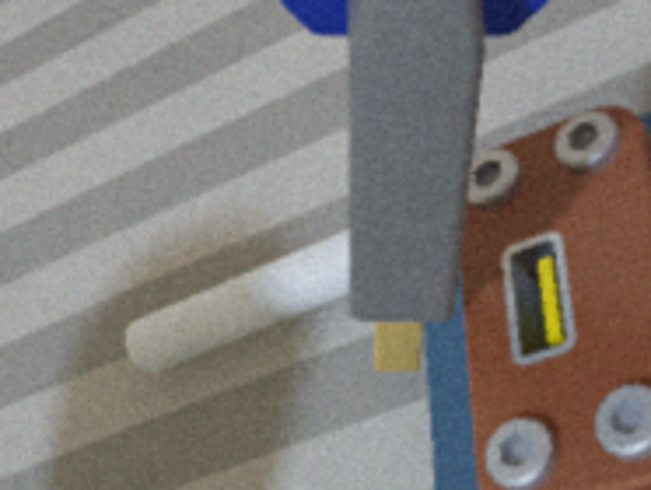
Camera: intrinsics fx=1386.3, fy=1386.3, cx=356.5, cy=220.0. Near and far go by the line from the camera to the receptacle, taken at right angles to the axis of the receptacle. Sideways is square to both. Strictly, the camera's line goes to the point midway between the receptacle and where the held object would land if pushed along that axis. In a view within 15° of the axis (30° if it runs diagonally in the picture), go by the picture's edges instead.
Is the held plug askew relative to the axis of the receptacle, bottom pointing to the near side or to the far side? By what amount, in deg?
20° to the far side
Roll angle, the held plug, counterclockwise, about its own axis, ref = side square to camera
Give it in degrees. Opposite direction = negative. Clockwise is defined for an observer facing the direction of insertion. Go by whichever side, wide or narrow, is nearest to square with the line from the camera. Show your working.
Across its bottom, its midline runs from (374, 322) to (417, 322)
Square to the camera, that would run from (374, 321) to (417, 324)
So it's rolled about 4° counterclockwise
Answer: 4
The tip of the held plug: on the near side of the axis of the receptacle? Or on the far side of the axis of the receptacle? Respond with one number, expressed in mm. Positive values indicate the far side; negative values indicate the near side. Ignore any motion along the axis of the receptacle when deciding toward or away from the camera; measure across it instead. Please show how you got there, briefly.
Bottom at (395, 322), receptacle at (537, 297)
Gap along the axis ≈ 2.2 mm
Pushed straight in, it lands at (406, 332)
Its miss has a component of 71.1 px to the far side
Scale that way ≈ 7.44 px/mm
Offset = 71.1 / 7.44 = 9.6 mm
Answer: 9.6
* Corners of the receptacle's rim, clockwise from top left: (509, 254), (553, 237), (568, 343), (521, 358)
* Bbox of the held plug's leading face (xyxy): [373, 275, 419, 372]
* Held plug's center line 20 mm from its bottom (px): (402, 207)
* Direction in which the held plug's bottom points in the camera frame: [-0.01, 0.59, 0.81]
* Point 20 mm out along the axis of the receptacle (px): (440, 196)
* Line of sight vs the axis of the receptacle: 39°
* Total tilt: 32°
